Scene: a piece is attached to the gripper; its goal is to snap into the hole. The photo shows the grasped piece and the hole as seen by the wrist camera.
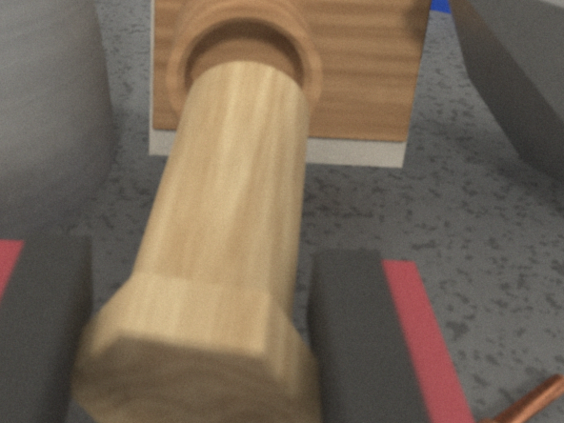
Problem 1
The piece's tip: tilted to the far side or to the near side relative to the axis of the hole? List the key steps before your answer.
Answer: Tip at (248, 107)
50 mm back along its center line: (199, 351)
If it were straight, that would be at (259, 295)
The difference has a component of 63.3 px to the far side
At about 6.43 px/mm, that's 63.3 / 6.43 = 9.8 mm
Its back end leans asin(9.8 / 50) = 11° that way, so its tip points to the near side
=> Near side

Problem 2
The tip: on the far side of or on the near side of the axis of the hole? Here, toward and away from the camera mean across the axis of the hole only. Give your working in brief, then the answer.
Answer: Tip at (248, 107), hole at (244, 81)
Gap along the axis ≈ 9.5 mm
Pushed straight in, it lands at (247, 85)
Its miss has a component of 4.3 px to the far side
Scale that way ≈ 4.77 px/mm
Offset = 4.3 / 4.77 = 0.9 mm
=> Far side

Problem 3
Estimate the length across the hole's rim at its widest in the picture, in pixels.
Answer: 121

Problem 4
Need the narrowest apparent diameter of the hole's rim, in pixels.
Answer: 110

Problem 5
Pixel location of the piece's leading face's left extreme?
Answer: (197, 105)

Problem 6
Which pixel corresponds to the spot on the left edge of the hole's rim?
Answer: (183, 84)

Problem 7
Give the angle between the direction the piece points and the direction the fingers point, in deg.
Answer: 15

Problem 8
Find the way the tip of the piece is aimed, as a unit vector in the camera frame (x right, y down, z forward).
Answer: [0.17, -0.59, 0.79]

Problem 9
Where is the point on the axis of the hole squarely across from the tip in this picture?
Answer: (245, 102)
